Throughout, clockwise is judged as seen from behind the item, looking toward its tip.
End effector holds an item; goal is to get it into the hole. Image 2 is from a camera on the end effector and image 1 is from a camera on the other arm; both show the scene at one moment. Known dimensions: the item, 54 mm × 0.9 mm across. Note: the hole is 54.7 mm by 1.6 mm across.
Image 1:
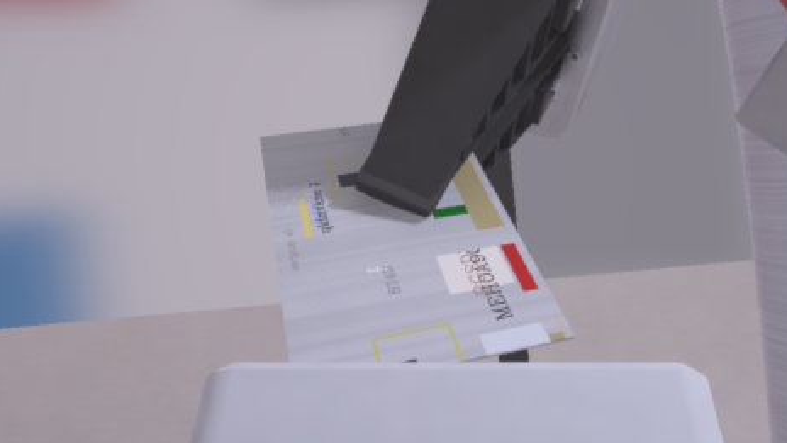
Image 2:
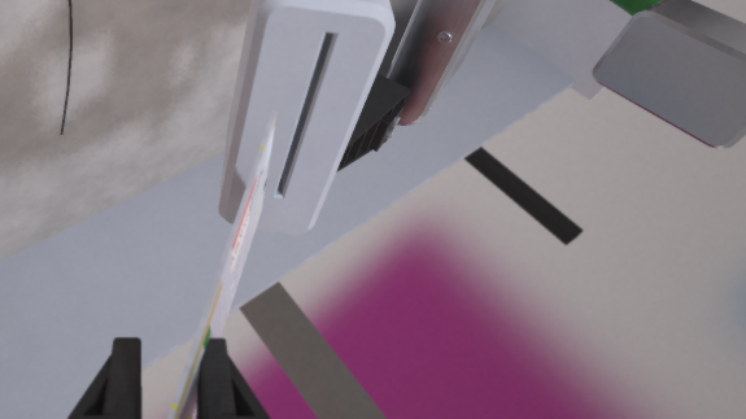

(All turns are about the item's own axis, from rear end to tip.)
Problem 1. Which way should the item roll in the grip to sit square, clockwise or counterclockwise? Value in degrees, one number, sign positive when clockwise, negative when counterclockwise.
5
